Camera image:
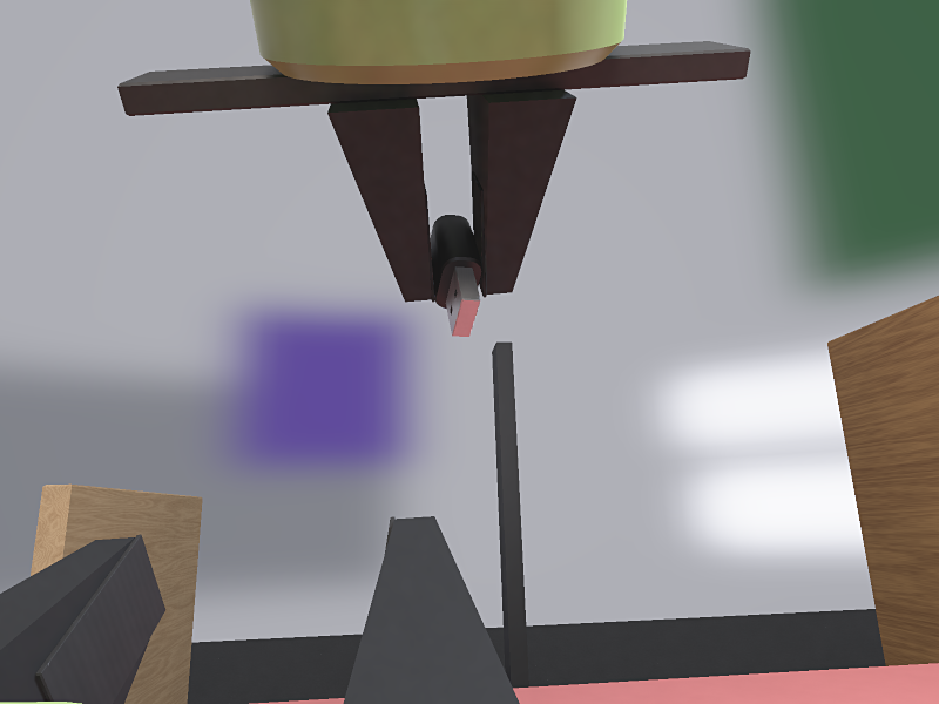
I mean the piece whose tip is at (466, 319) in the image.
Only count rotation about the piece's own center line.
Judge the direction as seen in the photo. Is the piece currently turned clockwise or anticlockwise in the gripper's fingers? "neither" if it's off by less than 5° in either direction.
Clockwise
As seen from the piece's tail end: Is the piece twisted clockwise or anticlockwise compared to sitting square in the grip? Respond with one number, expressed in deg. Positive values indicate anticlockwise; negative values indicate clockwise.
13
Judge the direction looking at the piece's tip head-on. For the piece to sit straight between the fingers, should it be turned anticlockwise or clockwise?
Anticlockwise
